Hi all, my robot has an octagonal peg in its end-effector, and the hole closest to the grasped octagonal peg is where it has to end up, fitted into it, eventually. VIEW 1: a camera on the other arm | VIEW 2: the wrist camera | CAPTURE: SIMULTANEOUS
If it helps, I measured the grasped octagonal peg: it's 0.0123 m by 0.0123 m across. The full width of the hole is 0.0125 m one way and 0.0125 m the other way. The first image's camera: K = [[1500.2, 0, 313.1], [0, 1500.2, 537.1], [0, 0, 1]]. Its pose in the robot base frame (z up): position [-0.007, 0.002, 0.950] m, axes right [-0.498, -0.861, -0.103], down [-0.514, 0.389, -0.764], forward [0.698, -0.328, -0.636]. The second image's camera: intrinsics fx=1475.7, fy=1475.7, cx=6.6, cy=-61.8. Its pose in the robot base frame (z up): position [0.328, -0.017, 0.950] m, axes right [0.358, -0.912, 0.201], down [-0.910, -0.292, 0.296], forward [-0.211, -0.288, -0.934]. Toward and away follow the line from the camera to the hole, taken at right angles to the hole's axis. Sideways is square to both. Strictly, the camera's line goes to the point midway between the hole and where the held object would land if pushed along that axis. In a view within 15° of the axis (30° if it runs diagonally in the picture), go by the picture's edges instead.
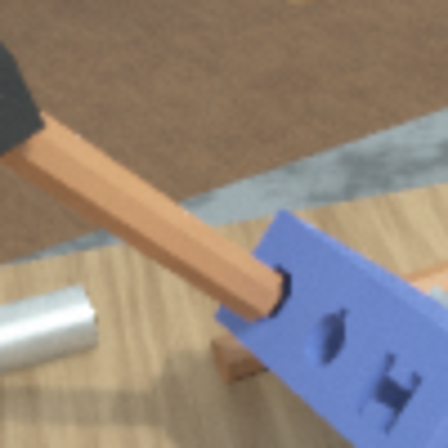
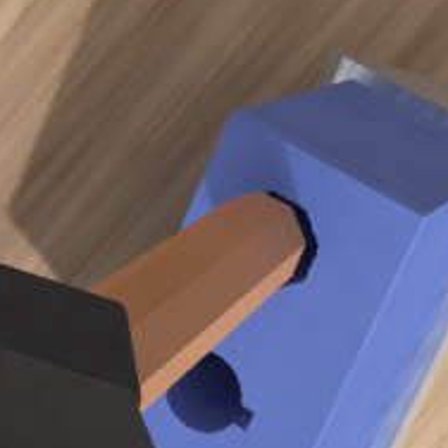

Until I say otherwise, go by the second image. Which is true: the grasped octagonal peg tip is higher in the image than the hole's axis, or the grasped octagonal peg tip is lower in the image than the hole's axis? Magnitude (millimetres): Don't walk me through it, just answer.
higher, 1.0 mm

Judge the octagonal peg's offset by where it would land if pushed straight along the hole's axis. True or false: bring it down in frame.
True
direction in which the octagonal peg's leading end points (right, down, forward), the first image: [0.63, 0.32, 0.70]
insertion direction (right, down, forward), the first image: [0.68, 0.26, 0.68]
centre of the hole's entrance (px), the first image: (269, 294)
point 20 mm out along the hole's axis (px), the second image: (215, 268)

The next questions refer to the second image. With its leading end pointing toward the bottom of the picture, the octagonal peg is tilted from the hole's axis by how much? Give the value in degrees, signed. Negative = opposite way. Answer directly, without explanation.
-4.0
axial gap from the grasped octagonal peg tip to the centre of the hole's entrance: 2.1 mm
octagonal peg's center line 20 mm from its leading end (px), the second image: (211, 273)
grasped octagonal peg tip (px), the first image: (259, 295)

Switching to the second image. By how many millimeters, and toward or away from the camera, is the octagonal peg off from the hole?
0.7 mm away from the camera.

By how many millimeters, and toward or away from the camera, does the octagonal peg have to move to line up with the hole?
0.7 mm toward the camera.
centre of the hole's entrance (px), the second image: (271, 240)
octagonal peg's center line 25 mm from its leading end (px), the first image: (181, 243)
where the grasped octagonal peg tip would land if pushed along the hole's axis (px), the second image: (263, 235)

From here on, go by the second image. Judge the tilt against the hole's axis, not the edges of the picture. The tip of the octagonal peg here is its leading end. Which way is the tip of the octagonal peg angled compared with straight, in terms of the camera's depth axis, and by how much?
Away from the camera, 2.4°

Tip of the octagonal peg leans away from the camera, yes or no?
Yes
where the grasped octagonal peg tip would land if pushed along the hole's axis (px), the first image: (266, 298)
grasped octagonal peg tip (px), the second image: (258, 238)
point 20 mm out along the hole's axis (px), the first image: (204, 259)

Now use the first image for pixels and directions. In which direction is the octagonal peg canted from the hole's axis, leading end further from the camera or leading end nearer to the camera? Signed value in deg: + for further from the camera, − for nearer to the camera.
1.0
